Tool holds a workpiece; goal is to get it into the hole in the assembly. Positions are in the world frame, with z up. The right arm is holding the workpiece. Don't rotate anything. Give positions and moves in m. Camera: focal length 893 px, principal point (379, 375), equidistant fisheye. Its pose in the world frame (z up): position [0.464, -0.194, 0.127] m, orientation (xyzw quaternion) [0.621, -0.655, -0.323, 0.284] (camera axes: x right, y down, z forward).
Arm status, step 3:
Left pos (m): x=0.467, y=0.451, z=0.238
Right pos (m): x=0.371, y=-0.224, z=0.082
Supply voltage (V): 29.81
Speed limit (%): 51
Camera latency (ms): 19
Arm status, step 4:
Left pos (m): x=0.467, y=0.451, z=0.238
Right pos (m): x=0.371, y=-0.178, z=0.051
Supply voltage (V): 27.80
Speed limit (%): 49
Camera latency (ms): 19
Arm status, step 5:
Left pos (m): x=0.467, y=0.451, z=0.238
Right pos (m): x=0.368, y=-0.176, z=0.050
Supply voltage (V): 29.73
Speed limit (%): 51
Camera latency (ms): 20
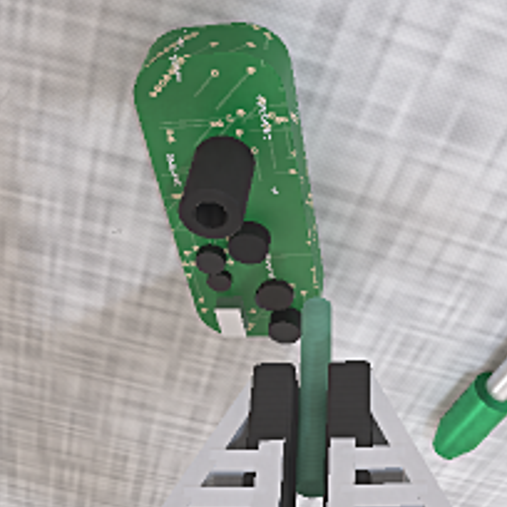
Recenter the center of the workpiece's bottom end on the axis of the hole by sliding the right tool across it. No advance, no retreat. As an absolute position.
x=0.378, y=-0.160, z=0.050
